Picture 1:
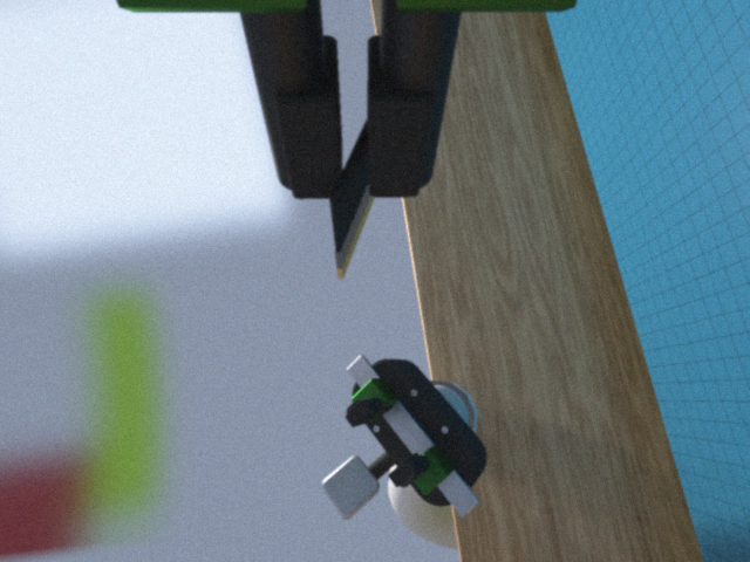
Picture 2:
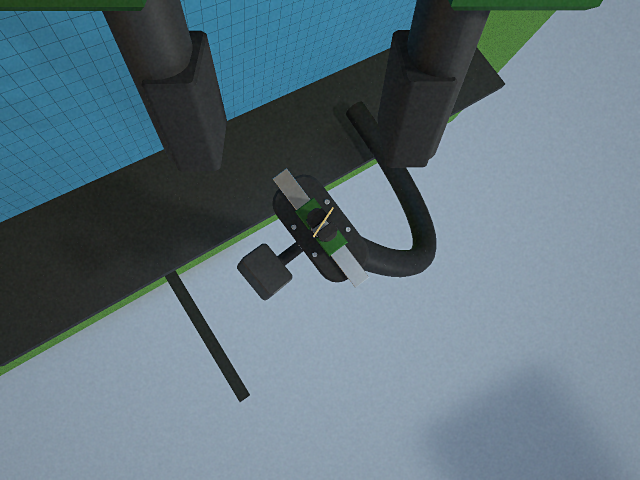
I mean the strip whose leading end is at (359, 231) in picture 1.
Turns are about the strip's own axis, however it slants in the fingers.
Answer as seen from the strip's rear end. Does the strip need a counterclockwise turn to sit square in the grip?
yes
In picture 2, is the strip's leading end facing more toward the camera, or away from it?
toward
